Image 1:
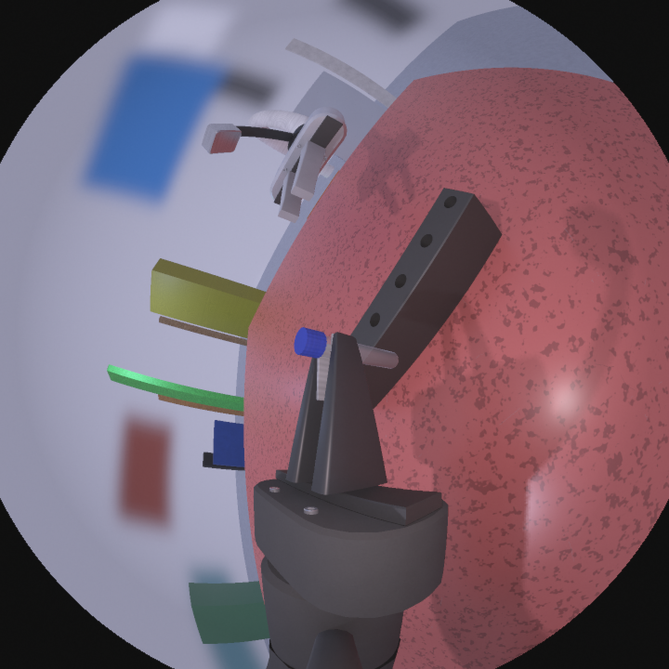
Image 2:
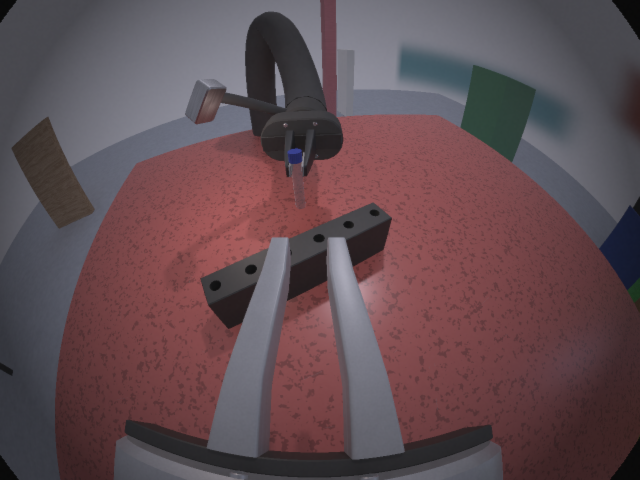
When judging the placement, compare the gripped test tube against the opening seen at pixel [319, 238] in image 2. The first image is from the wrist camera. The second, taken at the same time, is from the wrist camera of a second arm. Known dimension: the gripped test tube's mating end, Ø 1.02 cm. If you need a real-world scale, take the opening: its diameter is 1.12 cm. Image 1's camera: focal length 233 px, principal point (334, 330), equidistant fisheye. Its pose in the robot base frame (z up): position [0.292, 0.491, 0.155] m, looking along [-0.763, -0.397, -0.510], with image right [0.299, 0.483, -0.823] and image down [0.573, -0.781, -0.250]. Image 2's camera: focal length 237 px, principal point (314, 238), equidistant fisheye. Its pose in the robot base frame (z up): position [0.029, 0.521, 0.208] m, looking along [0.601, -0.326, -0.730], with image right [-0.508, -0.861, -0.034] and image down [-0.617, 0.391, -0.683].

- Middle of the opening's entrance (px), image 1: (374, 319)
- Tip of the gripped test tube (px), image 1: (392, 360)
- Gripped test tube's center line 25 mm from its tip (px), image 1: (362, 354)
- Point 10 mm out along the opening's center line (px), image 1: (364, 315)
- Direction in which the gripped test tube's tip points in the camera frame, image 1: [0.81, 0.22, 0.55]
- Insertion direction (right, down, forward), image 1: [0.82, 0.25, 0.51]
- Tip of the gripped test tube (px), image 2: (300, 206)
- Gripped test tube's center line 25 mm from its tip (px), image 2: (298, 186)
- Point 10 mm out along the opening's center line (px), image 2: (318, 230)
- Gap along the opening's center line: 0.71 cm
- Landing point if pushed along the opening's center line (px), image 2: (301, 211)
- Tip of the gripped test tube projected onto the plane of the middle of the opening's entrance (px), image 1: (399, 362)

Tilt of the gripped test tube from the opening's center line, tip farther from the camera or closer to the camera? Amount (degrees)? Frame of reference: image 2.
3° closer

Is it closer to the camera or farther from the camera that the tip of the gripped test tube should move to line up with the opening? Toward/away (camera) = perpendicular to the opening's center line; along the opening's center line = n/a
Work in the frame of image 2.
Closer
